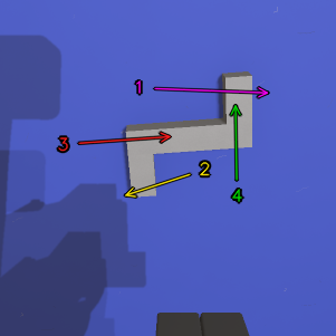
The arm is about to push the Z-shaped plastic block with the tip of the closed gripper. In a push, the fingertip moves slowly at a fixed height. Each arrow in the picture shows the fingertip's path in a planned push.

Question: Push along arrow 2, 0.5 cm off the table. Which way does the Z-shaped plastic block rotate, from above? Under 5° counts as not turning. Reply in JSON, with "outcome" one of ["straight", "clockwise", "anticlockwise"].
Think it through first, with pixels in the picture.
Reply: The push goes from [190, 174] to [126, 195].
In the picture, it goes mostly left.
The center of mass is at [188, 135].
The push's line passes below the center of mass.
Pushing left, below the center of mass, turns it clockwise.
Answer: {"outcome": "clockwise"}
